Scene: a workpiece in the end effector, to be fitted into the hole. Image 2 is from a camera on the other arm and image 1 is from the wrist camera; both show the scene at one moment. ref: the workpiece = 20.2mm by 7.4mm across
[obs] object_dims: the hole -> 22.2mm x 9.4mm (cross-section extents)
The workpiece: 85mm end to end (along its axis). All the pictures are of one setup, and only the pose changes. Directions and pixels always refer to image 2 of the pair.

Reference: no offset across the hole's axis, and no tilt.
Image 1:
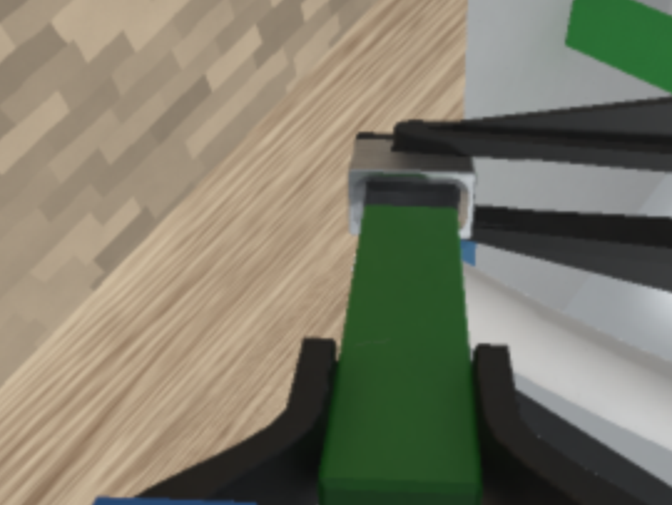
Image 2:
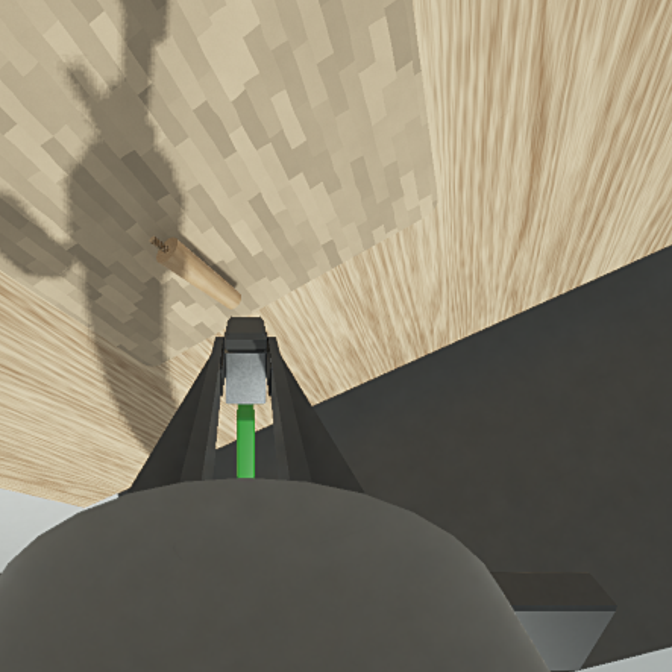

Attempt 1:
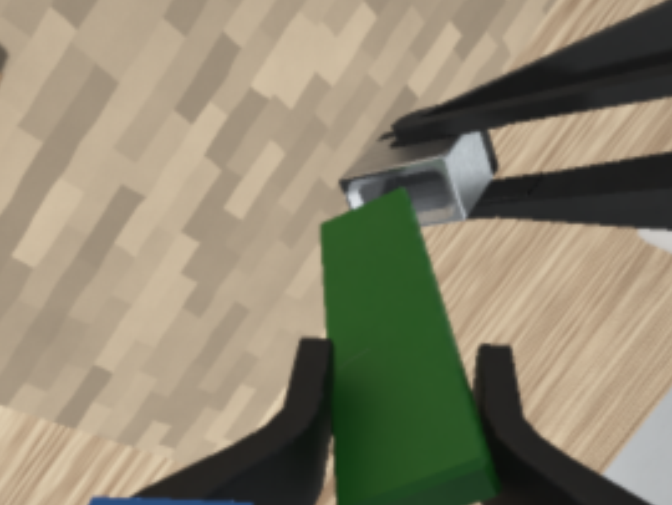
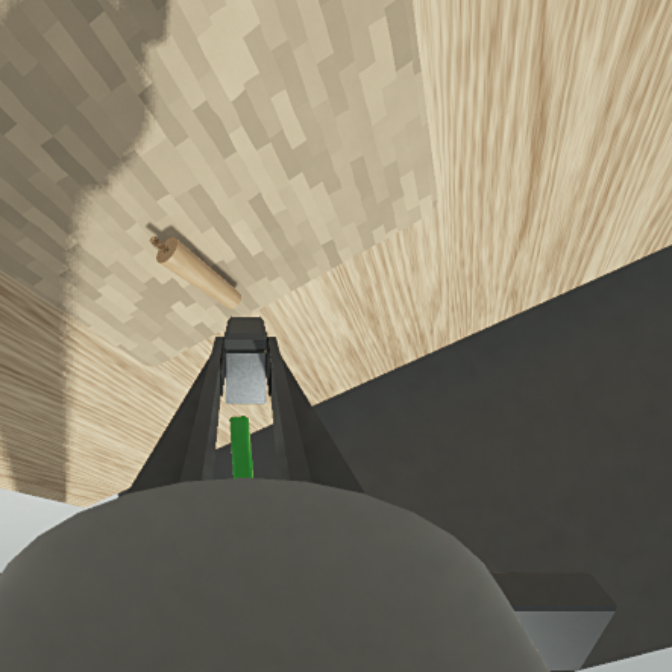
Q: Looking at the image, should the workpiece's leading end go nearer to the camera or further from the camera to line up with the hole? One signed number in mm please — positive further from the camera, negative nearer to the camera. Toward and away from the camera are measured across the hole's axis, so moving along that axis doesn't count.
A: -1.1
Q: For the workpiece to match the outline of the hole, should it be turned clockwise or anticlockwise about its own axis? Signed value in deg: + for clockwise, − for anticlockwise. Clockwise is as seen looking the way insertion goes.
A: 1
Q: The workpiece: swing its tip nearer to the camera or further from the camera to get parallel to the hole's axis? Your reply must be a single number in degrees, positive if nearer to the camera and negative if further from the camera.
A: 29
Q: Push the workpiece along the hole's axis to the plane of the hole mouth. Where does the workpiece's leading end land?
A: (239, 387)
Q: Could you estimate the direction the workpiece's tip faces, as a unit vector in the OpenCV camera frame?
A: [-0.08, -0.98, 0.20]

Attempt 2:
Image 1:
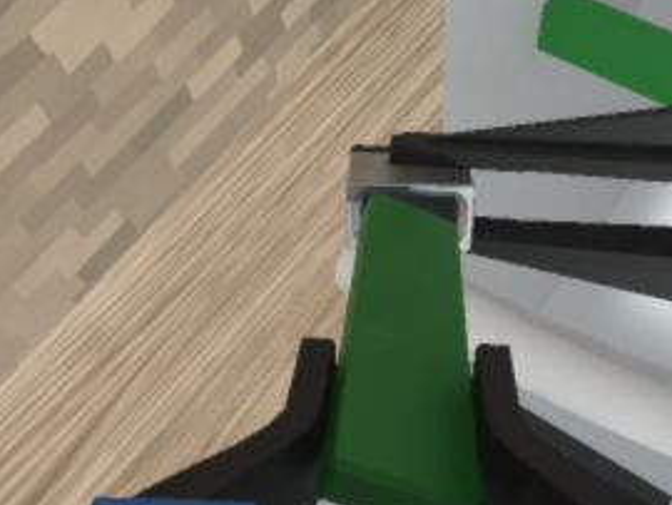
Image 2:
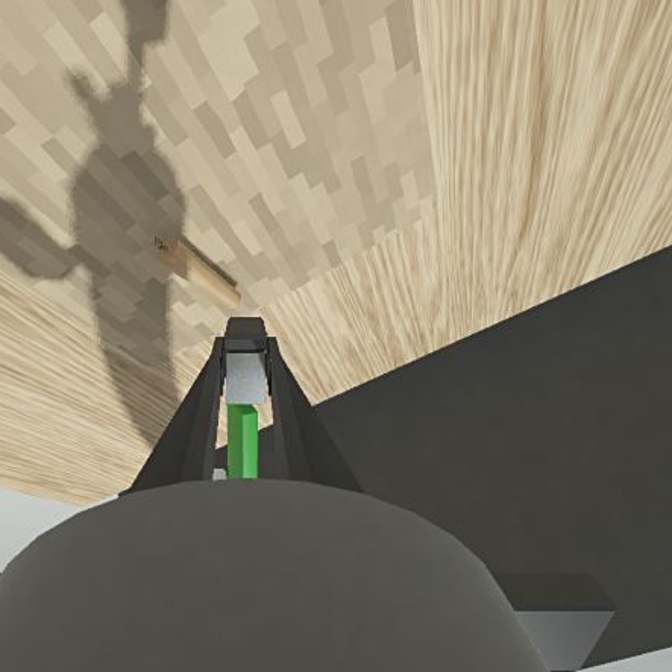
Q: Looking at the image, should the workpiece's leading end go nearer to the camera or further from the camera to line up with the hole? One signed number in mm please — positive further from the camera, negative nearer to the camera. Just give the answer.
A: -0.1
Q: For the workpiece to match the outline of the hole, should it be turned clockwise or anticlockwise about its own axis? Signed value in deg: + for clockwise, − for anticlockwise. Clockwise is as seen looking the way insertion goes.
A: -21
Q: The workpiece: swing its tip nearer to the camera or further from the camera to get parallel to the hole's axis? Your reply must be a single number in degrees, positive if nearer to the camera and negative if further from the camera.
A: -2
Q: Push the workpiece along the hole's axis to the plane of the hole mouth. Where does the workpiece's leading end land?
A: (241, 388)
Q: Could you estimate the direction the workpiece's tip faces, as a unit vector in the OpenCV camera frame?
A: [-0.01, -0.94, -0.34]

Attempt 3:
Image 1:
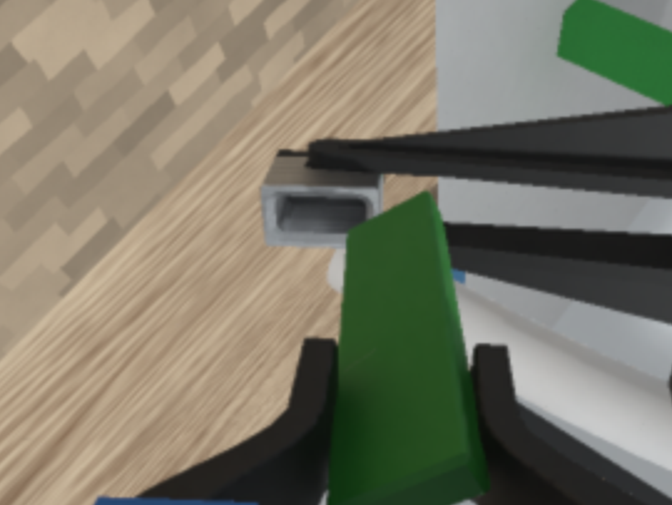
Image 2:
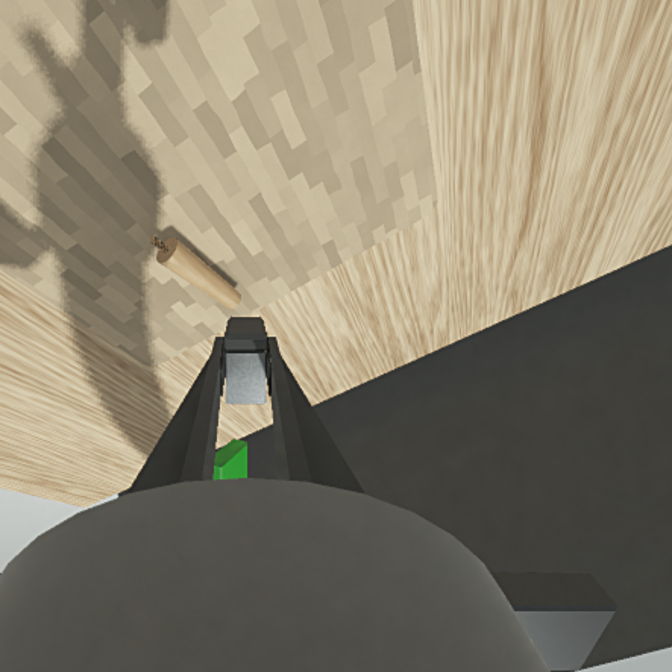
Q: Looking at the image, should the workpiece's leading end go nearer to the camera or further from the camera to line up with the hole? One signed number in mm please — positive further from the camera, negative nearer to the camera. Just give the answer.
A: 18.0
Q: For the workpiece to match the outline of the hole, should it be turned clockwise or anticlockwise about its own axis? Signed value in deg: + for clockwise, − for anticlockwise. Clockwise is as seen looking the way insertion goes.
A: 30
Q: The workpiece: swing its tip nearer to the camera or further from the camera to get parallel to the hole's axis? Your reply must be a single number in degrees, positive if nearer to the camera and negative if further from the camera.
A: 3
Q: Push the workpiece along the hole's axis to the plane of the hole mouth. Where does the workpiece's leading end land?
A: (226, 409)
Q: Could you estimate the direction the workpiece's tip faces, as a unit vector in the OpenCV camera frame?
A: [0.00, -0.97, -0.25]

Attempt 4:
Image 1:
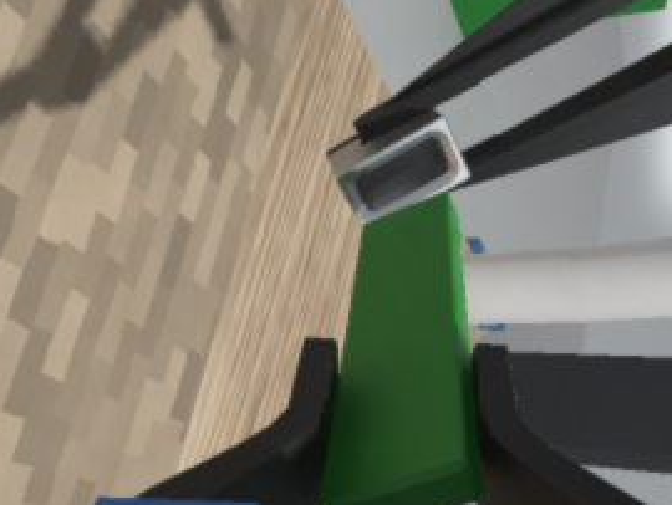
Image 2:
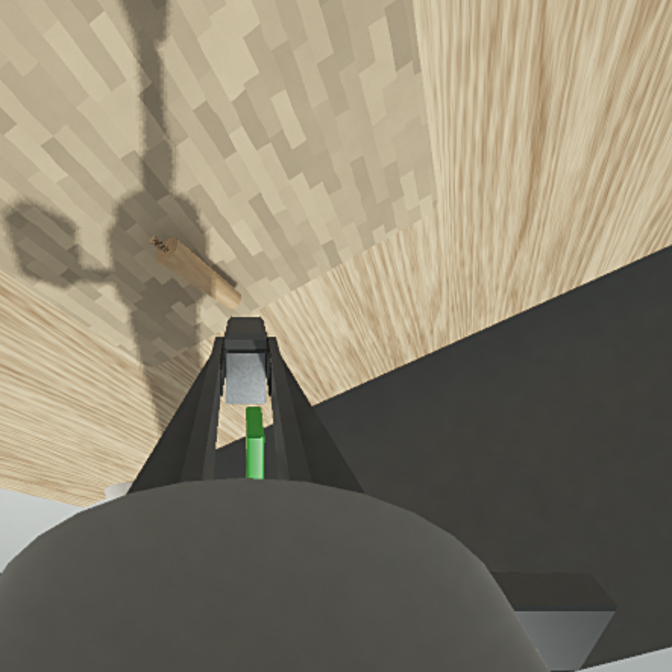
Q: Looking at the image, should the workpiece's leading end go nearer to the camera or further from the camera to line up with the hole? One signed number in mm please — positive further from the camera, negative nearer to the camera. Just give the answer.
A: -3.6
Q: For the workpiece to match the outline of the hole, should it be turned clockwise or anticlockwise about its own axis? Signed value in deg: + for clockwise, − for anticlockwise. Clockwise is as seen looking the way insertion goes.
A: -2
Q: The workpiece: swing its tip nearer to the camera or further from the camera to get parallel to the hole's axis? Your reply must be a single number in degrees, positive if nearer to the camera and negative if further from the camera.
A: -13
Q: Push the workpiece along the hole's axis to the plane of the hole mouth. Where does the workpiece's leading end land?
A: (254, 385)
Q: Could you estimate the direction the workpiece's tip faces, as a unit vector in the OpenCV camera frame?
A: [-0.01, -0.86, -0.51]
